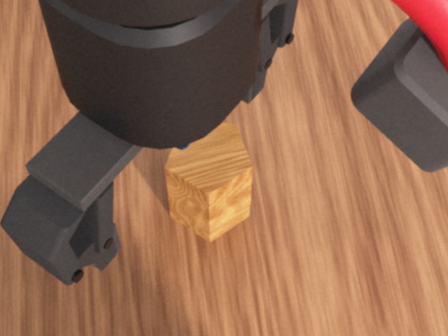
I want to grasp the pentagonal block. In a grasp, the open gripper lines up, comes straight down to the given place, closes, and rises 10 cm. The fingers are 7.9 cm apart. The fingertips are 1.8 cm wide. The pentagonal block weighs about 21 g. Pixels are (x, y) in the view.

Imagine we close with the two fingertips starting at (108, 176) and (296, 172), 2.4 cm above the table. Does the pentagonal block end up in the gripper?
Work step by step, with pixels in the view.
Way in: clear.
The fingers overlap it by 1.9 cm from their tips.
Width at the pads: 3.4 cm
Once gripped, the pads press on it head-on.
Weight: about 21 g
Center of mass: (209, 181), 0.1 cm horizontally from the middle of where it's gripped
The pads can hold that.
Answer: Yes.
